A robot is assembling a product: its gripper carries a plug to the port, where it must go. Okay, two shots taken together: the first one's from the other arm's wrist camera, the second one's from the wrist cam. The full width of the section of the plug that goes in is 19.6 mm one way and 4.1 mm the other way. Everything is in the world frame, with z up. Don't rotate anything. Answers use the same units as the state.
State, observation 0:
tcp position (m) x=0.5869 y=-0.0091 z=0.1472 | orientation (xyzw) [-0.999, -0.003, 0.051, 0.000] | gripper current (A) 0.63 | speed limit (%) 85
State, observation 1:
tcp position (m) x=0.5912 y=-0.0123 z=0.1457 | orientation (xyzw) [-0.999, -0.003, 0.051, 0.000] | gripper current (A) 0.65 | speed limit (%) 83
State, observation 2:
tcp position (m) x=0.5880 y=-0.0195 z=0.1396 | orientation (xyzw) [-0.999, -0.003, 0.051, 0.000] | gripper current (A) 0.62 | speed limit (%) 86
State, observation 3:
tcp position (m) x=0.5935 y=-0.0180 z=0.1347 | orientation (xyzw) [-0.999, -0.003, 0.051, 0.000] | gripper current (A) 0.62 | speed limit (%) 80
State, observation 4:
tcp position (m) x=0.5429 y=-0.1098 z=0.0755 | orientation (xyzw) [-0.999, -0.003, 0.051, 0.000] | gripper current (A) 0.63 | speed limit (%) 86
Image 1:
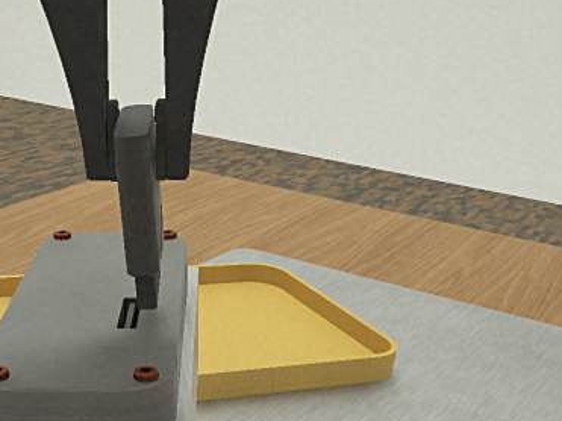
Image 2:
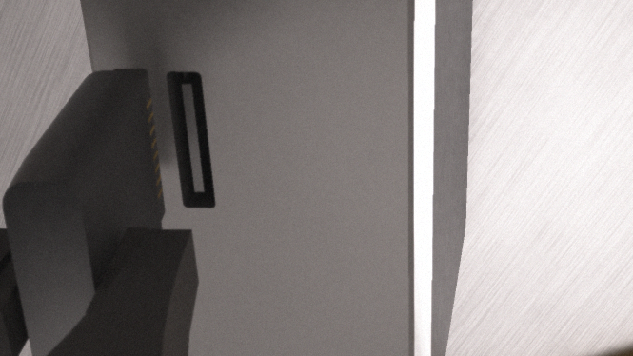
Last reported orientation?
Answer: [-0.999, -0.003, 0.051, 0.000]

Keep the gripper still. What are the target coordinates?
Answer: x=0.5429 y=-0.1098 z=0.0755
